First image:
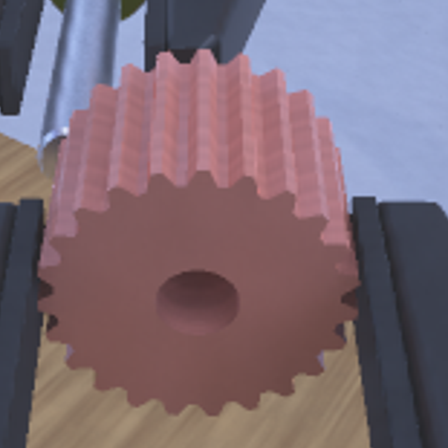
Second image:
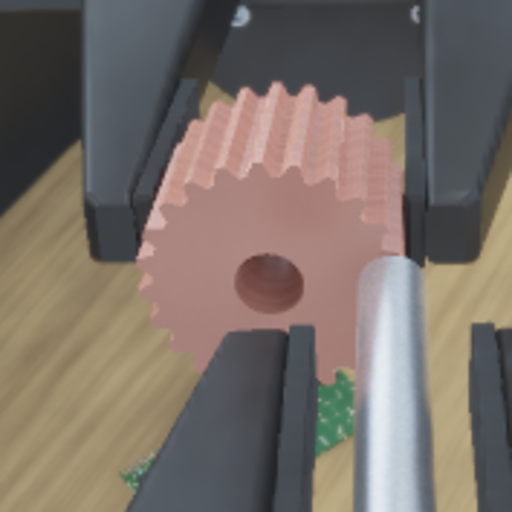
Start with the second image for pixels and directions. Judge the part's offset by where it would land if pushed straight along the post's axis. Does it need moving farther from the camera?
No.

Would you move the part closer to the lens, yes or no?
Yes

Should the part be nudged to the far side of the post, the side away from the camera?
No

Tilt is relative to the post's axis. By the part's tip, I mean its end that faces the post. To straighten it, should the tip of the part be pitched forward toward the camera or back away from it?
The tip should be pitched back away from the camera.

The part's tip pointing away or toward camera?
toward

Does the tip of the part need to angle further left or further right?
Further right

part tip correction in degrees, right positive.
1.6

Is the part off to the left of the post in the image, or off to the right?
It's off to the left.

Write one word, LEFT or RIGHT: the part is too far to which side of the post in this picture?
LEFT
